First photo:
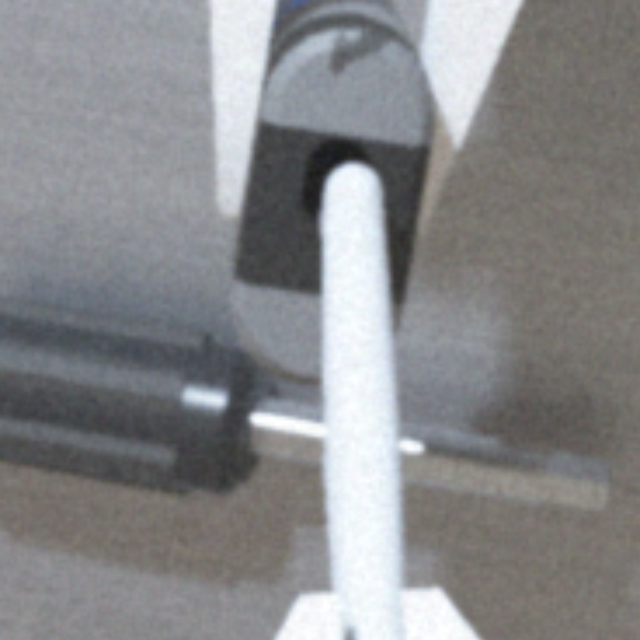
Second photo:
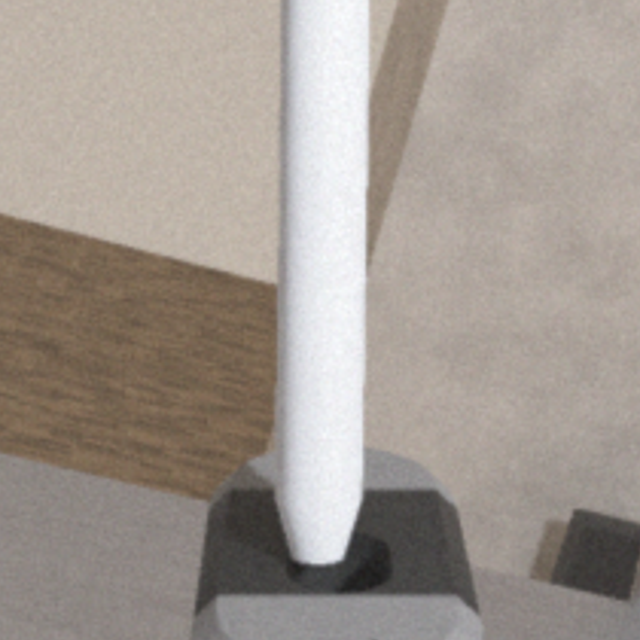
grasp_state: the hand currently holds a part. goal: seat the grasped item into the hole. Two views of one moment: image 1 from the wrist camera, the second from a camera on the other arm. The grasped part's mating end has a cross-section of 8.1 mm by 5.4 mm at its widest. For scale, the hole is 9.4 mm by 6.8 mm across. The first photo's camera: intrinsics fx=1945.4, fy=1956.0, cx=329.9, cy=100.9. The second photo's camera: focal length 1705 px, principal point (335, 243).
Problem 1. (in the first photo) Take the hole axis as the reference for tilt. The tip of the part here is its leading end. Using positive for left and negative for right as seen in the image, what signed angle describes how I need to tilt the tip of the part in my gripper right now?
2°
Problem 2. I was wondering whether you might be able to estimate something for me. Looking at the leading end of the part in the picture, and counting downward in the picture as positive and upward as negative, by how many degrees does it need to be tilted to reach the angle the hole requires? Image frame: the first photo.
+9°
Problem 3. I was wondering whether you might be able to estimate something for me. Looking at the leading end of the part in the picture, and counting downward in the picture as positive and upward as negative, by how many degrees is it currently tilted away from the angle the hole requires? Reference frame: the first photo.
-9°
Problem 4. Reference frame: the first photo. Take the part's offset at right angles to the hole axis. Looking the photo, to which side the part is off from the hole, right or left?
Right
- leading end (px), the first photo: (351, 187)
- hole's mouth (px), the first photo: (337, 183)
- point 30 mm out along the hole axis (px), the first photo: (354, 270)
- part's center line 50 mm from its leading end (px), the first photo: (363, 450)
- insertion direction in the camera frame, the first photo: [-0.05, -0.20, 0.98]
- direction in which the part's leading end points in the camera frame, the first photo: [-0.01, -0.36, 0.93]
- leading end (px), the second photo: (317, 552)
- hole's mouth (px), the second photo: (339, 560)
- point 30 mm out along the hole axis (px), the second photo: (343, 97)
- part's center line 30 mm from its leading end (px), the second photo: (323, 82)
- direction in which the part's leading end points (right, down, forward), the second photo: [-0.01, 1.00, 0.09]
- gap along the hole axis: 0.1 cm
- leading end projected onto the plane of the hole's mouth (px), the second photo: (317, 560)
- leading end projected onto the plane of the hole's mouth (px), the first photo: (350, 185)
